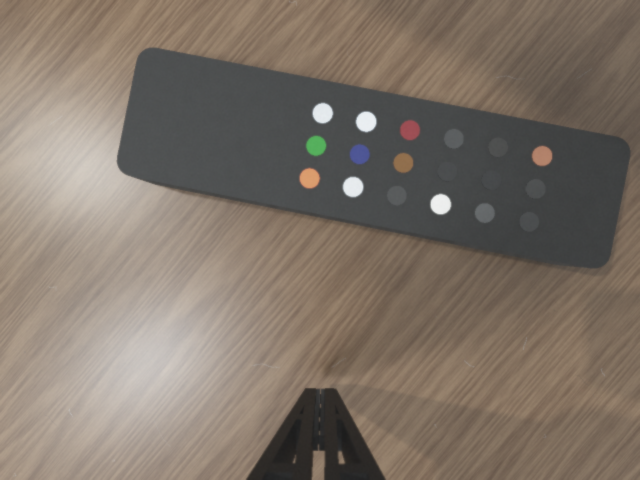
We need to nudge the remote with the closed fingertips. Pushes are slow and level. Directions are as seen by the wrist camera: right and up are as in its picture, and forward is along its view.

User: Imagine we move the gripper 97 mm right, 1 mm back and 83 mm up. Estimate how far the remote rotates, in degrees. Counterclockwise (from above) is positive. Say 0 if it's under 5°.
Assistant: 18

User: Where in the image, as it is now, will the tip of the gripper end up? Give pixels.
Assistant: (580, 173)

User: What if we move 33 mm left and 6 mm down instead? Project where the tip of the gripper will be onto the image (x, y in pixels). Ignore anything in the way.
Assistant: (233, 408)
